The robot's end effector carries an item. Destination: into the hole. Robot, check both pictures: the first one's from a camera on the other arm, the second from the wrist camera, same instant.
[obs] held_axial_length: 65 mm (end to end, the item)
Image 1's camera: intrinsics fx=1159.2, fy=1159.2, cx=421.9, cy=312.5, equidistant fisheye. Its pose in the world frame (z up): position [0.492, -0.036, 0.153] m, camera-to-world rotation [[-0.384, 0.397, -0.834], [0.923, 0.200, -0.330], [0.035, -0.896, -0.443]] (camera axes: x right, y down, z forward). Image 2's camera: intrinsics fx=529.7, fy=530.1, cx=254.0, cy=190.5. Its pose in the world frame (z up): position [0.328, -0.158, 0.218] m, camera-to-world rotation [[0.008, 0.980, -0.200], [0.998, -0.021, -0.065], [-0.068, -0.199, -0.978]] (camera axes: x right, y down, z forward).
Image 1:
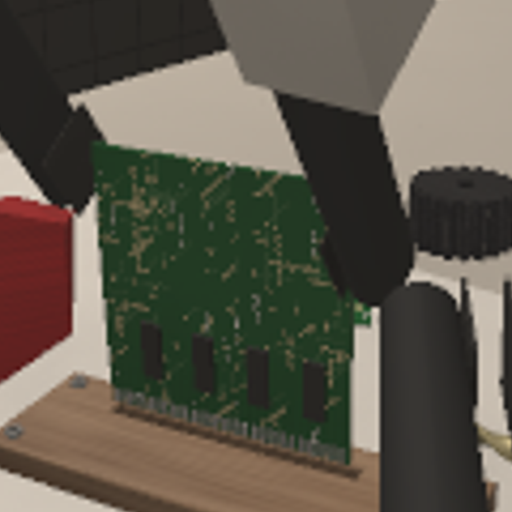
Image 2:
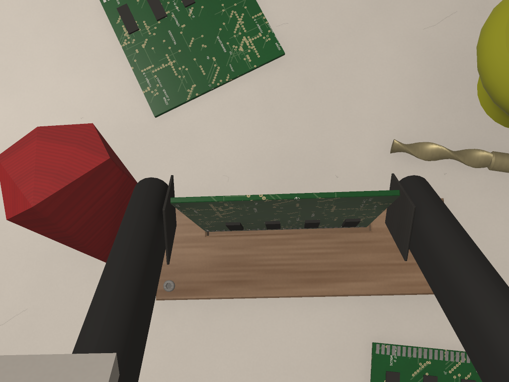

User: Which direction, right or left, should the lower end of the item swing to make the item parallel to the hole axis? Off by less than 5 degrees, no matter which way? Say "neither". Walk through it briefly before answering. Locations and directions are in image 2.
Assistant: Lower end at [285, 227]
50 mm back along its center line: [284, 205]
If it were straight, that would be at [283, 205]
The difference has a component of 0.4 px right
At about 3.31 px/mm, that's 0.4 / 3.31 = 0.1 mm
Its back end leans asin(0.1 / 50) = 0° that way
=> neither

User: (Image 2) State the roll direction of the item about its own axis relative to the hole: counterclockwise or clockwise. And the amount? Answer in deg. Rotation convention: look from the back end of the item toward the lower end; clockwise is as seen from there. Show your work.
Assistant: Across its lower end, its midline runs from [208, 229] to [363, 225]
Matched to the hole, that would run from [208, 229] to [363, 225]
So it's rolled about 0°
=> 0 degrees

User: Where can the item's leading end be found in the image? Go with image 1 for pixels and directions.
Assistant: [226, 430]

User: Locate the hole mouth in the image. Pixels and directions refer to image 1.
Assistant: [230, 439]

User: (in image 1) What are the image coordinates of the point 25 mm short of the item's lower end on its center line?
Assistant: [221, 334]

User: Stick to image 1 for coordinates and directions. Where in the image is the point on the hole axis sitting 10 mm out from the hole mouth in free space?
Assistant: [228, 402]

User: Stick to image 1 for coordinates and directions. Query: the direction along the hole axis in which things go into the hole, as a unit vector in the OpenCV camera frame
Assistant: [-0.04, 0.90, 0.44]

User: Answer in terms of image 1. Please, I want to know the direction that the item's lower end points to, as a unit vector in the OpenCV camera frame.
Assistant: [-0.04, 0.90, 0.44]

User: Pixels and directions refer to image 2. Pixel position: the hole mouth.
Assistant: [288, 228]

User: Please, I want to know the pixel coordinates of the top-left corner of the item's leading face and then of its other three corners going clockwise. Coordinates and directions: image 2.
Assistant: [208, 227], [363, 223], [363, 227], [208, 231]

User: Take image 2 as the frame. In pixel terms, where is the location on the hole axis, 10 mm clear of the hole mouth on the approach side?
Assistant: [288, 224]

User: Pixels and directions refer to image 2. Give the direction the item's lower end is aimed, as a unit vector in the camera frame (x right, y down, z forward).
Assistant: [0.07, 0.20, 0.98]

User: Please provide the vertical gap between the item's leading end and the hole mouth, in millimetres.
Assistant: 2.1

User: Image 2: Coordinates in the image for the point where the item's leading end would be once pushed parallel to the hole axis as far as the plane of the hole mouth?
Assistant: [285, 228]

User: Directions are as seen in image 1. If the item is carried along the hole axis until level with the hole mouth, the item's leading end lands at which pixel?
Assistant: [227, 438]

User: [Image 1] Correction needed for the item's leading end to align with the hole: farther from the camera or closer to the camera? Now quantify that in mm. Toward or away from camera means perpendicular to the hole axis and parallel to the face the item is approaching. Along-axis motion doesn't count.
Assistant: 0.6 mm closer
